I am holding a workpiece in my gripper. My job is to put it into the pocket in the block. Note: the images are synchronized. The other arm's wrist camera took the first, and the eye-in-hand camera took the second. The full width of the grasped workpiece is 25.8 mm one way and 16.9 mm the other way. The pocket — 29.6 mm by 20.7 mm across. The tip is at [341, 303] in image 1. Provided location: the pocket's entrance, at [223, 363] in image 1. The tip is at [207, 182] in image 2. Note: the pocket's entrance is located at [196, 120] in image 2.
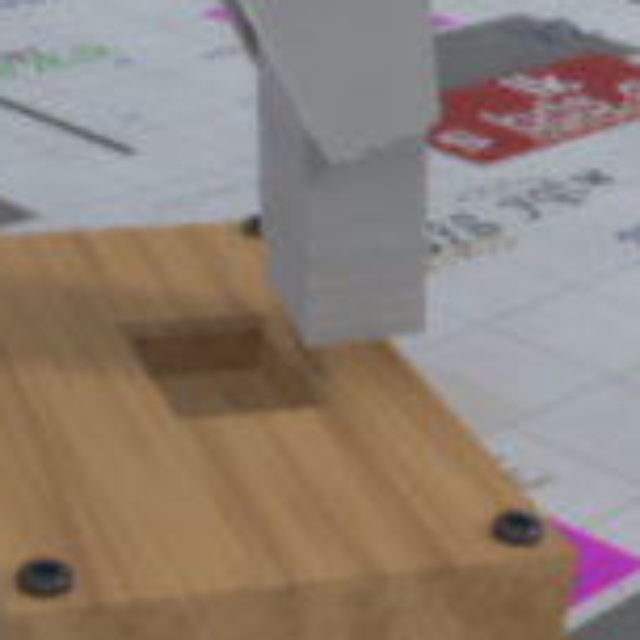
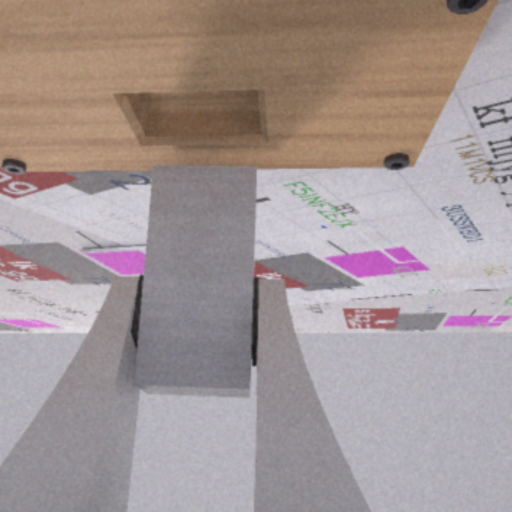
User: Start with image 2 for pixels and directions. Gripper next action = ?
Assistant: Tilt the workpiece's rear end 5° away from the camera, pivoting on its tip. Roll it 3° counterclockwise, as seen from its rear end. Move the workpiece 3.4 mm left and 17.0 mm toward the camera. Then push it straight in.
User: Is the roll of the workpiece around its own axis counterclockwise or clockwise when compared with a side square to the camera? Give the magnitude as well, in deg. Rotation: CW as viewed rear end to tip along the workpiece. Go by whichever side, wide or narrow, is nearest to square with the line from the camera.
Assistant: 6° counterclockwise
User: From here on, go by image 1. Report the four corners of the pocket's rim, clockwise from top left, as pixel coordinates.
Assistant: [127, 327], [261, 318], [325, 402], [180, 413]
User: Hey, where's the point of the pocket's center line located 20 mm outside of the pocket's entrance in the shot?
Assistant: [230, 231]
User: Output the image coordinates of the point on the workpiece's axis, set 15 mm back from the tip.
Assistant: [340, 205]
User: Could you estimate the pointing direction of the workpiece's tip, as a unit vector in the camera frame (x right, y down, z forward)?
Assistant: [0.02, 0.88, 0.48]
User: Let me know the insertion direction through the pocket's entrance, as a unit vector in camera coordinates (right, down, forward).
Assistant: [-0.06, 0.89, 0.46]
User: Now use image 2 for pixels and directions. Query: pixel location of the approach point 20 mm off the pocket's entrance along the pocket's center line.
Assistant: [192, 201]
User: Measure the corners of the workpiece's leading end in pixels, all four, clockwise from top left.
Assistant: [153, 164], [256, 166], [256, 198], [163, 196]
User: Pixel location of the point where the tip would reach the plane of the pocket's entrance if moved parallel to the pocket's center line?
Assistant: [208, 154]
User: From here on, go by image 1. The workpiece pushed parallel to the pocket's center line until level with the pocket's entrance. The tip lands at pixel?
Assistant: [337, 353]
